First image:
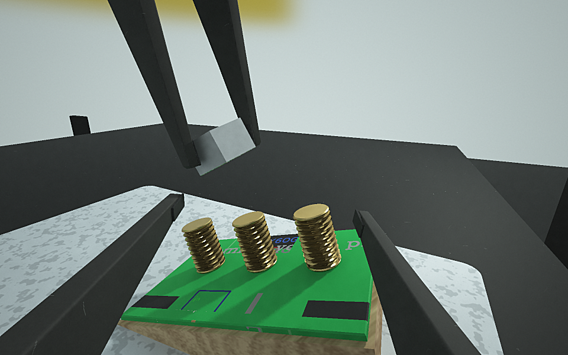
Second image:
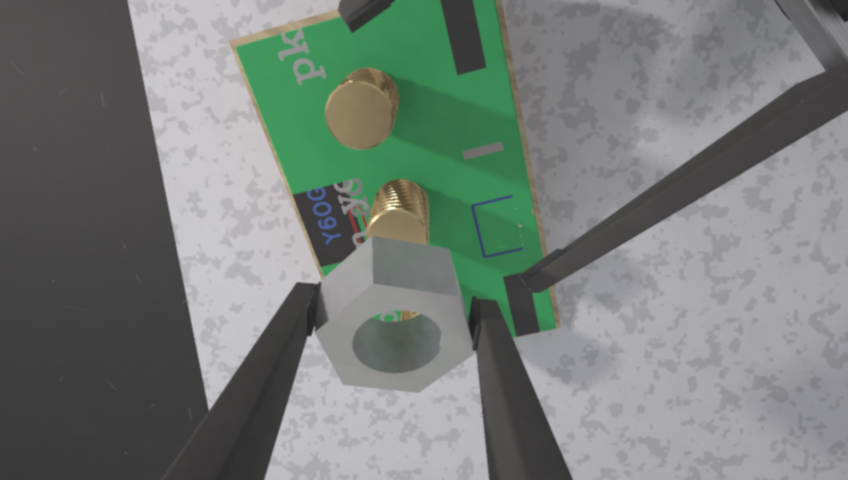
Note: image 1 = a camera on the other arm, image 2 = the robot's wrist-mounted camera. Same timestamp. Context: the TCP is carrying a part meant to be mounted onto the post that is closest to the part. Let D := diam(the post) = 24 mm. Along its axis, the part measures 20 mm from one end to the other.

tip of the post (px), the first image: (247, 217)
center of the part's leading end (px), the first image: (229, 160)
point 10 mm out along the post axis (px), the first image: (243, 204)
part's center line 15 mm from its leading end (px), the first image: (218, 140)
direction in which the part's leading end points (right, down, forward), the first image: [0.46, 0.88, 0.15]
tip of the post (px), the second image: (397, 238)
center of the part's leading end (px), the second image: (394, 292)
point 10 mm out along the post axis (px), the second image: (395, 250)
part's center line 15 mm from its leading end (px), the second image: (396, 328)
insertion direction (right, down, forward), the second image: [0.00, -0.42, 0.91]
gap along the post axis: 42 mm
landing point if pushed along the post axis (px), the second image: (400, 235)
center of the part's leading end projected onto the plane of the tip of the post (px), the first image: (247, 218)
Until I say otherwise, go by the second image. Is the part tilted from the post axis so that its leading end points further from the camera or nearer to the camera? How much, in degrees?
11° nearer
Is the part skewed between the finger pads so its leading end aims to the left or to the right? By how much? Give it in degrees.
7° left
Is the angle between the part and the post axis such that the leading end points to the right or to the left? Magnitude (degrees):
7° left
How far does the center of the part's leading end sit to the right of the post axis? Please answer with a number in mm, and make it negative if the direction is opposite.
1
